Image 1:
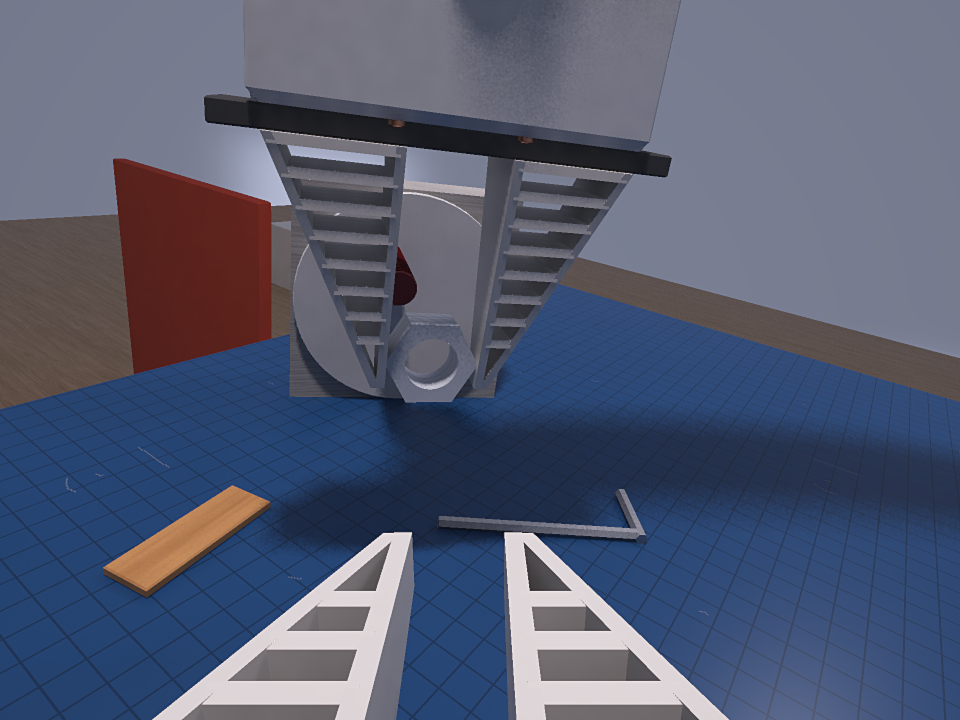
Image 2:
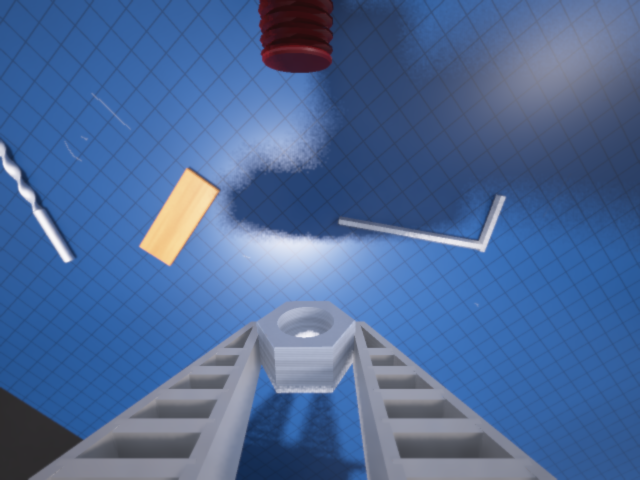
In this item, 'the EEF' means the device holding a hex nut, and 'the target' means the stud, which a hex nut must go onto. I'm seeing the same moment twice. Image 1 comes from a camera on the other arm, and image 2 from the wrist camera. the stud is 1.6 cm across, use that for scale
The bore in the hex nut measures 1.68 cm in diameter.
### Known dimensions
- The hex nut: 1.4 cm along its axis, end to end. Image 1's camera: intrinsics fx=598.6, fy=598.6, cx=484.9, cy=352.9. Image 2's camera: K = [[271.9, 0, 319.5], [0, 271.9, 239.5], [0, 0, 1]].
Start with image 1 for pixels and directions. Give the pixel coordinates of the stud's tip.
(399, 289)

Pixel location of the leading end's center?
(424, 350)

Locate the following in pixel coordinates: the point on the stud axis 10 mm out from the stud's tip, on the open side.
(402, 296)

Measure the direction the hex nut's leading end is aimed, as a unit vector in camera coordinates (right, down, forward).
[-0.26, -0.33, 0.91]

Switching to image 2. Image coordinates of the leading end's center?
(305, 320)

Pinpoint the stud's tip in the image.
(297, 64)

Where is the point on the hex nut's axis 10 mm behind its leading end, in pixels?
(306, 349)

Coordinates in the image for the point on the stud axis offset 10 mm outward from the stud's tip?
(298, 113)

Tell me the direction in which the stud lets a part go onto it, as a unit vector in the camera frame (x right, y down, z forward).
[0.00, -0.95, -0.31]

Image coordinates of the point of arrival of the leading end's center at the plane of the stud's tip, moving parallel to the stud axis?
(301, 64)

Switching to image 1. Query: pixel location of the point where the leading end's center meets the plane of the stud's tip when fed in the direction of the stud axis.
(401, 290)

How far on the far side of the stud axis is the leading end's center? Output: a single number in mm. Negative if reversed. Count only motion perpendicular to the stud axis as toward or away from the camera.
0.8

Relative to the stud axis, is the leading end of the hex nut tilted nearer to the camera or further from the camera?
Further

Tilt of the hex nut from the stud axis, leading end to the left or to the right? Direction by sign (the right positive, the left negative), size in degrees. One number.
-2

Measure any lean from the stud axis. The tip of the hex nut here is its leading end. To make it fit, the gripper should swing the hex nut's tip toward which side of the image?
Right

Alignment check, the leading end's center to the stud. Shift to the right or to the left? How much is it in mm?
0.5 mm left

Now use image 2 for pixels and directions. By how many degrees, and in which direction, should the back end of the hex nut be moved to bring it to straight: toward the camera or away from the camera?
4°, away from the camera

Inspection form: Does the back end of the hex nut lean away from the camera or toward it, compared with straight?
The back end leans 4° toward the camera.
